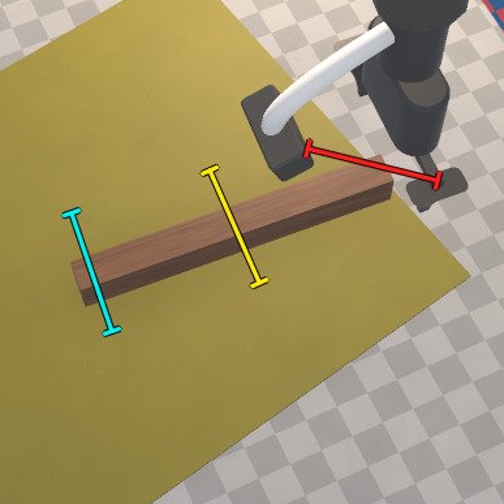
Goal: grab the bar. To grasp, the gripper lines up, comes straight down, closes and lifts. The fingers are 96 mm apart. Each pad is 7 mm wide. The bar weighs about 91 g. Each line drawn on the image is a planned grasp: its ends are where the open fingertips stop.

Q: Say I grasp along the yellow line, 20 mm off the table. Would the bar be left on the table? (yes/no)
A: no
